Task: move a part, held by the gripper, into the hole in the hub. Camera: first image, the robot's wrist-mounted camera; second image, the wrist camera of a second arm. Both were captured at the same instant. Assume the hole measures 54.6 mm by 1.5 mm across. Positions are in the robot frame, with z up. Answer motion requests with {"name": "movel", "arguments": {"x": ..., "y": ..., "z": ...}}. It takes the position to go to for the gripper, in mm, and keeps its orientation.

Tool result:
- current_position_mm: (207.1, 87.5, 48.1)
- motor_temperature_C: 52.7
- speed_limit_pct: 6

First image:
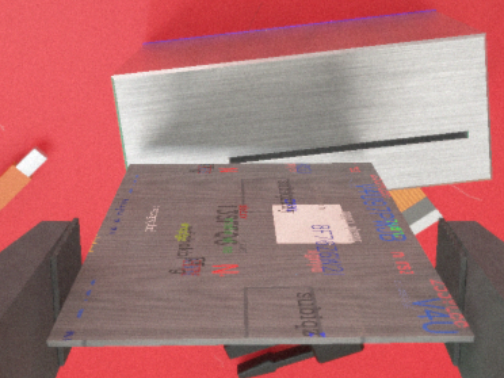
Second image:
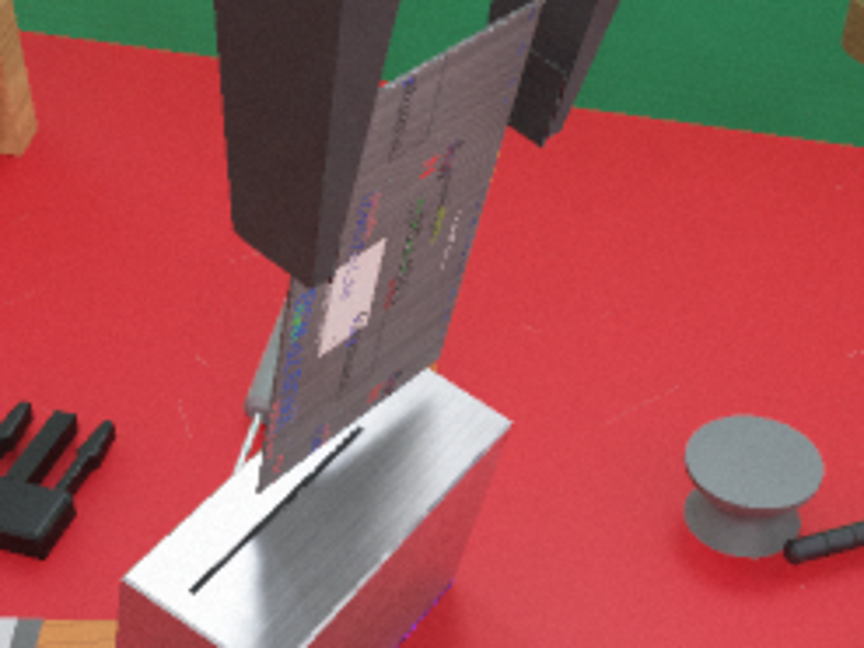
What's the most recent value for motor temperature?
52.7 C
